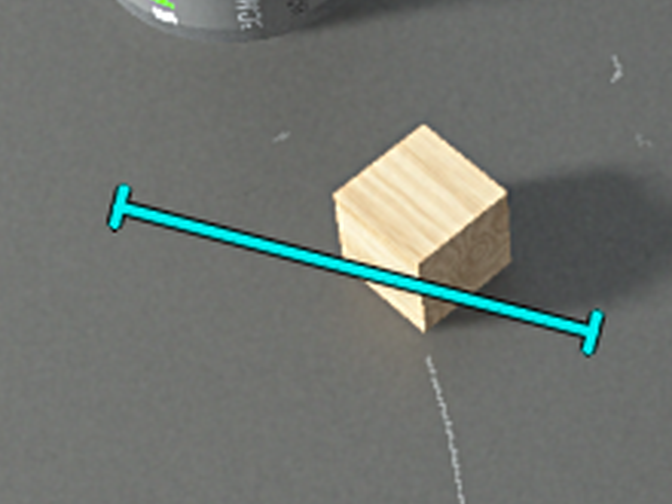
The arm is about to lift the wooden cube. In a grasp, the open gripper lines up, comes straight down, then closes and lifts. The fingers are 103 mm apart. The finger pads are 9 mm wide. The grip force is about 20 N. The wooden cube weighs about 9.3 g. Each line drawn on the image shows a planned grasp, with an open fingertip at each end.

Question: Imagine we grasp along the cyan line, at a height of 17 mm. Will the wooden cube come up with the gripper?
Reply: No
